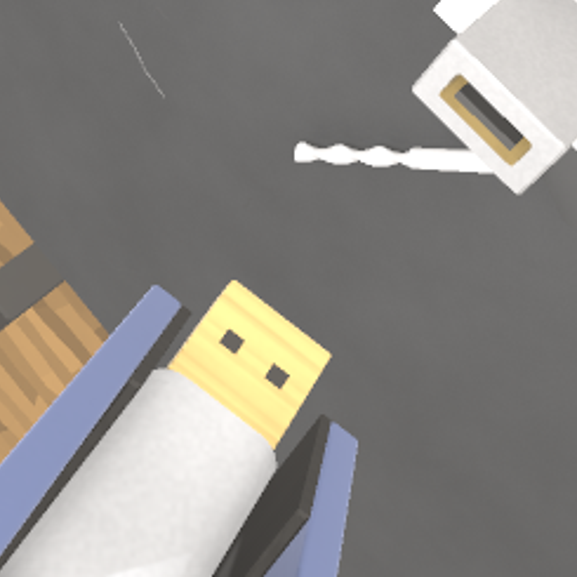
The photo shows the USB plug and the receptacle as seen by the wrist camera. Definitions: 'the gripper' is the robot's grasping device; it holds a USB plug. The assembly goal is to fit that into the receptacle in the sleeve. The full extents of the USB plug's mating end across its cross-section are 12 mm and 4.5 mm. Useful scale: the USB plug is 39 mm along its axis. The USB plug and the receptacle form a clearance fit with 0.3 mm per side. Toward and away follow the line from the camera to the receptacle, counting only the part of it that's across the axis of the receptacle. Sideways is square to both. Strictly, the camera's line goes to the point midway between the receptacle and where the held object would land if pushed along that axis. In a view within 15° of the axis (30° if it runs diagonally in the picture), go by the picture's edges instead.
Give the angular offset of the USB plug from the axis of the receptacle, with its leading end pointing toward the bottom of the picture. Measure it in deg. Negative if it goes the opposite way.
-10

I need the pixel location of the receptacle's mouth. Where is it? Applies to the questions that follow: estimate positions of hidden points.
(484, 119)

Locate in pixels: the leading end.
(274, 325)

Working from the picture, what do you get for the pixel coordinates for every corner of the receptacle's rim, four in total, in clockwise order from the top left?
(458, 71), (533, 145), (511, 167), (437, 94)

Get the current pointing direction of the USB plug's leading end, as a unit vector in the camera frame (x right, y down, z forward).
[0.43, -0.54, 0.73]

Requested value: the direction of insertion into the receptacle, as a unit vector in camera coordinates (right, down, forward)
[0.56, -0.42, 0.72]

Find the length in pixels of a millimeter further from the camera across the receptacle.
6.0

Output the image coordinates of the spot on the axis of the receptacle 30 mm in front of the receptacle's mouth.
(345, 256)

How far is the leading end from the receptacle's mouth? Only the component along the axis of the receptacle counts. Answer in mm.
42.7 mm

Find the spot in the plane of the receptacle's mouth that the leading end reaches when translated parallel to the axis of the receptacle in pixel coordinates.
(488, 115)

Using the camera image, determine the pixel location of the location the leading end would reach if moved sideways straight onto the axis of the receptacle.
(271, 329)

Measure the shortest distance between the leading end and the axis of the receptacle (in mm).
0.9
